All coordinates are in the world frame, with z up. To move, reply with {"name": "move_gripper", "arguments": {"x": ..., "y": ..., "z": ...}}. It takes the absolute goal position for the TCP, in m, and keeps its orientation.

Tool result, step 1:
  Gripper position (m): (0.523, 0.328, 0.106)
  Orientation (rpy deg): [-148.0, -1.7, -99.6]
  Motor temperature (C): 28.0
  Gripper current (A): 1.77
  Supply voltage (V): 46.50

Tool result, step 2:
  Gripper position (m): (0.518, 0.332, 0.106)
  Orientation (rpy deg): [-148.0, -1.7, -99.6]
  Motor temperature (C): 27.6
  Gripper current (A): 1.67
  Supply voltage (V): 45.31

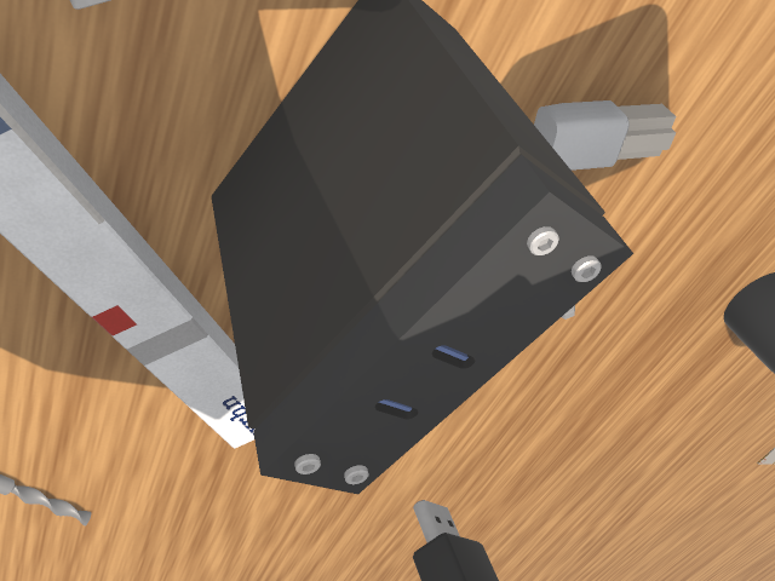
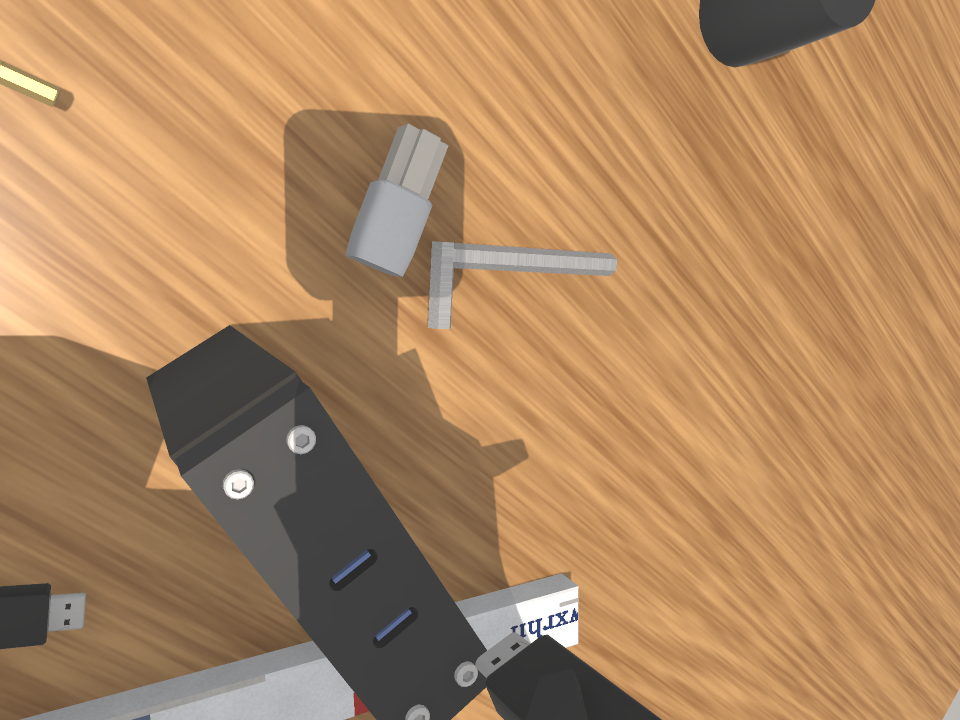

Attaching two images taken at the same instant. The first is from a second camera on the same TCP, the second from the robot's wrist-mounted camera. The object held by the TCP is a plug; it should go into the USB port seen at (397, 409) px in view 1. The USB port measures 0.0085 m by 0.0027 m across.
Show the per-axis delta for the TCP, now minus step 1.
(-0.005, 0.004, 0.000)
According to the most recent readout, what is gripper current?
1.67 A
